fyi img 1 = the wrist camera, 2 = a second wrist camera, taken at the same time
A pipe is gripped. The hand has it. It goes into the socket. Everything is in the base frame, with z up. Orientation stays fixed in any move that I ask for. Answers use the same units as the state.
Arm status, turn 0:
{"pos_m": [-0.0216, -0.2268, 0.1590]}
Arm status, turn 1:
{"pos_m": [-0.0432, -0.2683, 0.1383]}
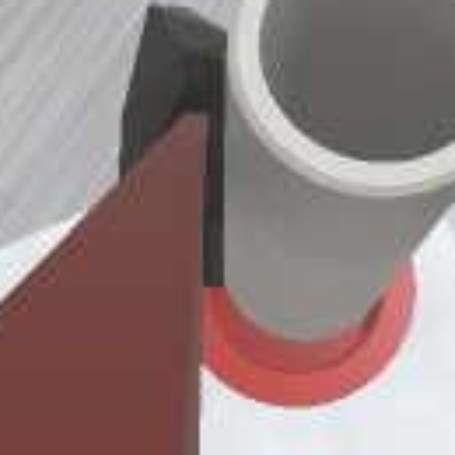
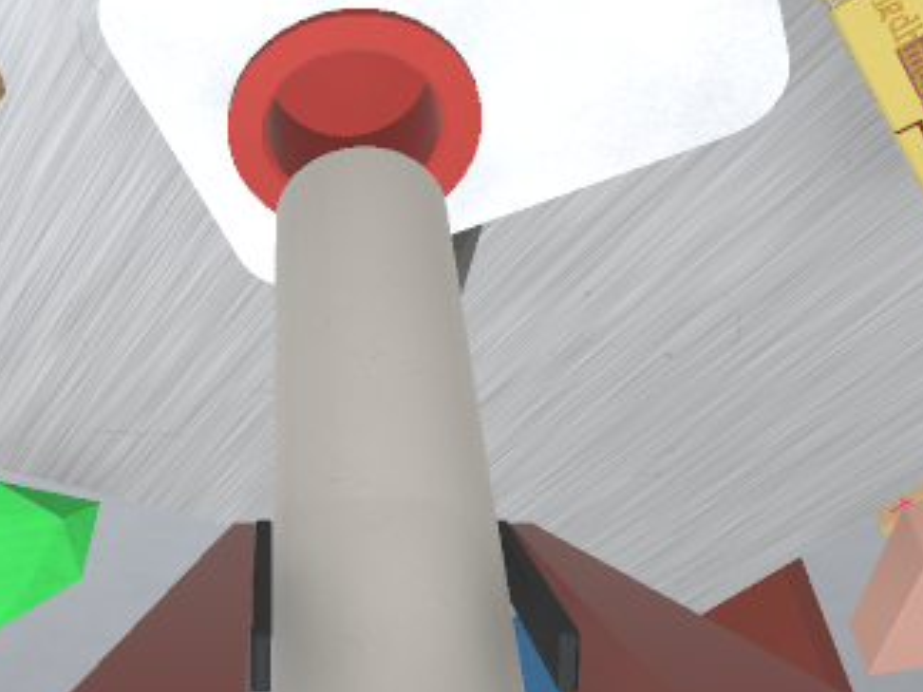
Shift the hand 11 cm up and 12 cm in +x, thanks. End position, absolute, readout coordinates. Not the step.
[0.0768, -0.2683, 0.2483]
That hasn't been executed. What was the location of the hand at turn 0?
[-0.0216, -0.2268, 0.1590]
